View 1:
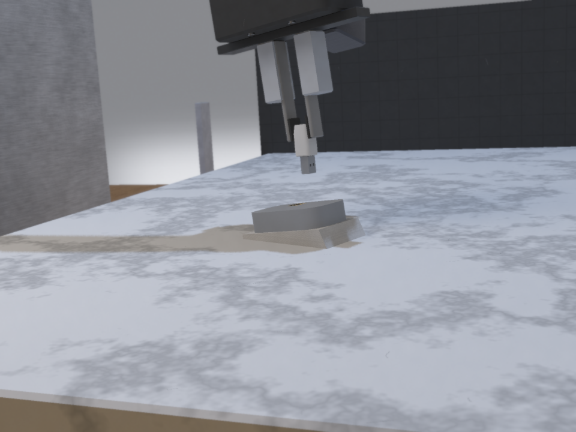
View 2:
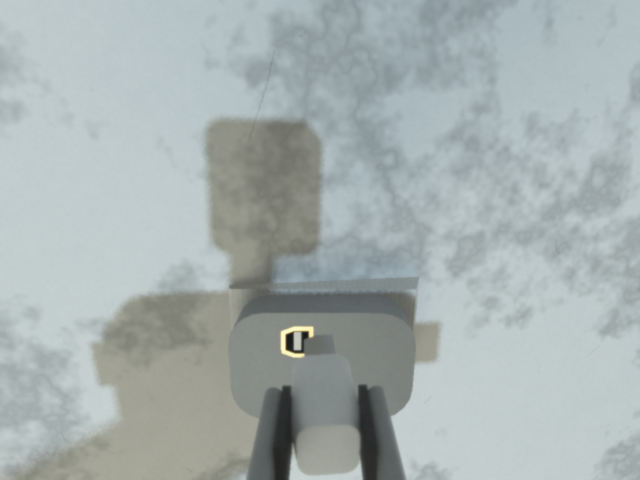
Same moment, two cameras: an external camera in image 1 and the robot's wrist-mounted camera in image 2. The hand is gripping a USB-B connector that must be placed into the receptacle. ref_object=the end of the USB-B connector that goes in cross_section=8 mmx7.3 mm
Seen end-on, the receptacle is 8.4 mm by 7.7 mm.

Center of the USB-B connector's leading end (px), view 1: [308, 173]
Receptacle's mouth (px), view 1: [296, 204]
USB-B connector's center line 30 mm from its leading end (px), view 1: [304, 128]
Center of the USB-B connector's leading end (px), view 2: [318, 348]
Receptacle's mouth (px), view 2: [297, 342]
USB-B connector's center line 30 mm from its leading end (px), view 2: [327, 436]
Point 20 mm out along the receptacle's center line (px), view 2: [292, 383]
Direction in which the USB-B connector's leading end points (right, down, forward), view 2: [-0.07, -0.25, 0.97]
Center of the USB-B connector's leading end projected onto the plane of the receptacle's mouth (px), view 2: [318, 314]
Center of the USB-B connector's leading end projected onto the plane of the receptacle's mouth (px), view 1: [312, 201]
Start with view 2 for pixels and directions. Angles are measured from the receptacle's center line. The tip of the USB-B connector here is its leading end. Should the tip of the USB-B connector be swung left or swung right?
It should be swung right.
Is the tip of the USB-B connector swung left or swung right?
It's swung left.
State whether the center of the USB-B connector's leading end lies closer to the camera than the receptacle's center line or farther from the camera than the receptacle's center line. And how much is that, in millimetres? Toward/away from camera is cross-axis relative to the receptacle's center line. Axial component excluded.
Closer, 10 mm
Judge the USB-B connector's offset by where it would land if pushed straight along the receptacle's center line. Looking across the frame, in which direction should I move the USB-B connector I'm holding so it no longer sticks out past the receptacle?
To the left.
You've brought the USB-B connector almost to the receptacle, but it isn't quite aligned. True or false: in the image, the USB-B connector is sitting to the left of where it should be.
False
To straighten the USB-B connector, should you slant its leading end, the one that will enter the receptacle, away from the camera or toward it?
toward
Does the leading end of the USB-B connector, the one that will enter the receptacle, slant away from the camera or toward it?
away
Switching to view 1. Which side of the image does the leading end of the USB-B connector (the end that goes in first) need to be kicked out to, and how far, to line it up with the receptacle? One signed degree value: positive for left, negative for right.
-4°
